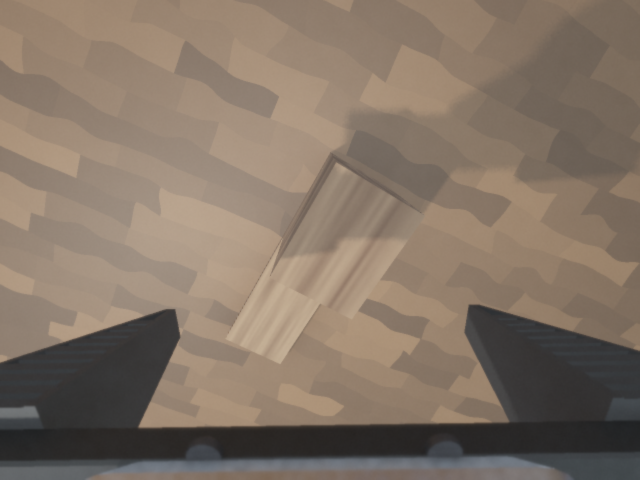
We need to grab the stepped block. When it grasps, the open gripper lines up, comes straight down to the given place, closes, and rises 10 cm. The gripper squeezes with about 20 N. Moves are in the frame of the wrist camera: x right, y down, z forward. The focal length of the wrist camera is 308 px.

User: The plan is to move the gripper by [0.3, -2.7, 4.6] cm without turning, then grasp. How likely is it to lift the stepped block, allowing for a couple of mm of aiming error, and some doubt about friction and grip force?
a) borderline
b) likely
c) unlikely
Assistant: b
